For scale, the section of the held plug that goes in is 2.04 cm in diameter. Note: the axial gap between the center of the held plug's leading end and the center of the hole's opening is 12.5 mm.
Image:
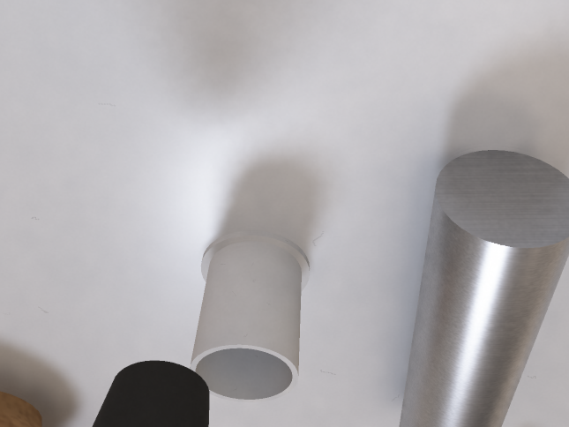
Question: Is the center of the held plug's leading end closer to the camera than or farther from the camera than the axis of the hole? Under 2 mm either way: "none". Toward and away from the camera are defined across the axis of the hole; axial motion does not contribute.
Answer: Closer

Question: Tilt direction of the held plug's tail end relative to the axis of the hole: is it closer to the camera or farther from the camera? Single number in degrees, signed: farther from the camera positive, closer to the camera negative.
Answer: -8

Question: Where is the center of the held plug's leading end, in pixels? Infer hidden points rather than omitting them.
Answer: [161, 392]

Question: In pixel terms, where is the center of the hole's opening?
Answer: [244, 375]

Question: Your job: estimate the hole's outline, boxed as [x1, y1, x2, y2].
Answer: [195, 348, 292, 399]

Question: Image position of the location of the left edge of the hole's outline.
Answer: [195, 369]

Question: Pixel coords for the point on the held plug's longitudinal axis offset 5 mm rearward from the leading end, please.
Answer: [155, 417]

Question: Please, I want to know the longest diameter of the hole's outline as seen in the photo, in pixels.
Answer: 97

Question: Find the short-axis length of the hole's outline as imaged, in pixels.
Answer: 51

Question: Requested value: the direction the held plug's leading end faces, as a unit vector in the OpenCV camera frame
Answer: [0.00, -0.53, 0.84]

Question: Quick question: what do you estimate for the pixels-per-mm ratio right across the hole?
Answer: 4.7

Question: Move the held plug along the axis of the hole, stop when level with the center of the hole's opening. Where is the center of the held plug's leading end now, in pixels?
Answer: [174, 332]

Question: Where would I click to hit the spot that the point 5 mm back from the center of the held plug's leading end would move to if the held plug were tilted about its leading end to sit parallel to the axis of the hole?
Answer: [155, 419]

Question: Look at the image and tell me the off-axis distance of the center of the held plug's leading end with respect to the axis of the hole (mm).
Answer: 20.0
